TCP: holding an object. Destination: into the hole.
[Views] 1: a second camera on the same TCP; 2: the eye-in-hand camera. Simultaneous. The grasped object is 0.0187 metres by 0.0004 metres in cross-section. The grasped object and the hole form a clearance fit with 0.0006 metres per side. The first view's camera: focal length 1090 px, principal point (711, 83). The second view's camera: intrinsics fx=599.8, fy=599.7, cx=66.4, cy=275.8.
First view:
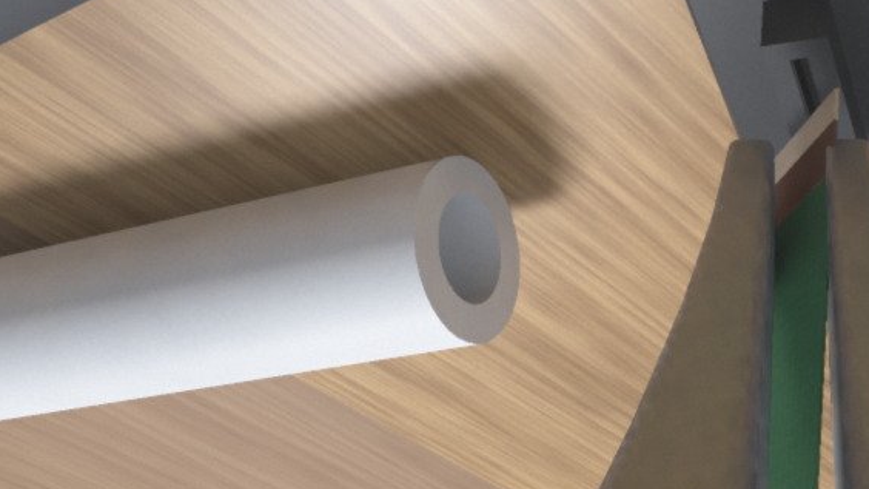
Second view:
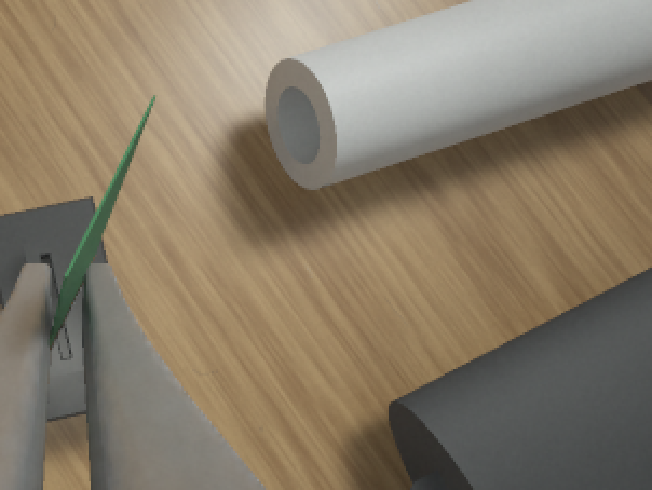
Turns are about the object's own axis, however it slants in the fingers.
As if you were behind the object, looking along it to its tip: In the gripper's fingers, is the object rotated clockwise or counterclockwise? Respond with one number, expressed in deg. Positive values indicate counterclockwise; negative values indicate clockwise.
-25
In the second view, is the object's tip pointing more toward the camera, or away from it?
away
